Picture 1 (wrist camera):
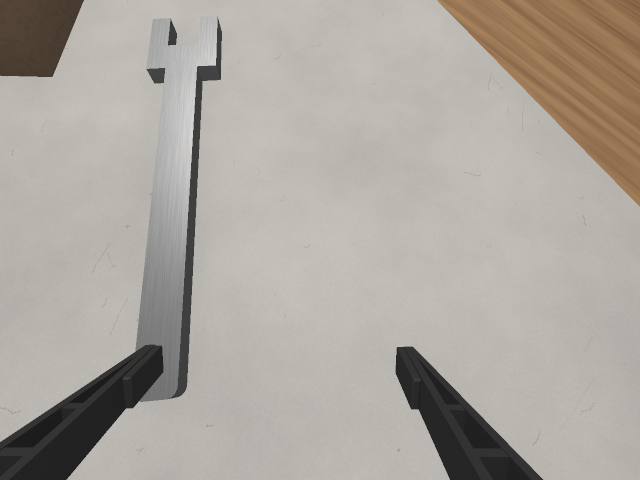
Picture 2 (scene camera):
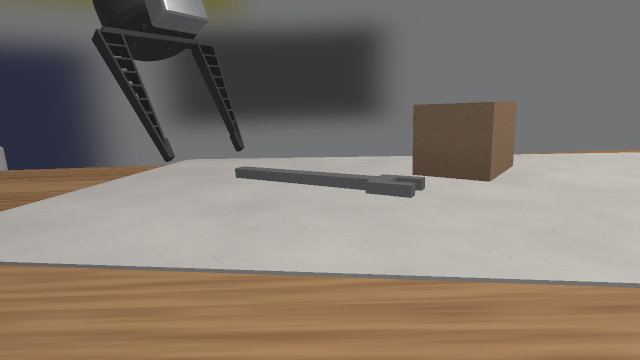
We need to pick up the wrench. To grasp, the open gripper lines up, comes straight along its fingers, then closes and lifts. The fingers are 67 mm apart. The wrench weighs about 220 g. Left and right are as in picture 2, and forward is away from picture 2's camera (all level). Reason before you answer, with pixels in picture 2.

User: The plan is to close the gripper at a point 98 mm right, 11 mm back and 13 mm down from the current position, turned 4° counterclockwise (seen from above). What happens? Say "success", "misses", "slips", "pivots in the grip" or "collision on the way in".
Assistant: Open fingertips: [297, 173] and [340, 161]
Their height above the table: 15 mm
Way in: clear.
Between the pads: nothing. They close 4 mm short of it.
Answer: misses
